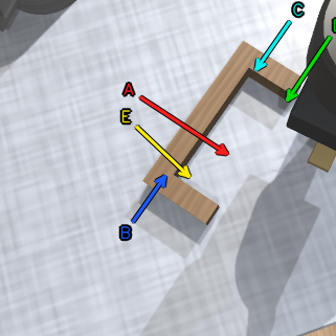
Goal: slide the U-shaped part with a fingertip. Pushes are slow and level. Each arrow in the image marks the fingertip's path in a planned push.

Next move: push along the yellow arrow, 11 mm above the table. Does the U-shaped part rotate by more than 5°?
Yes.
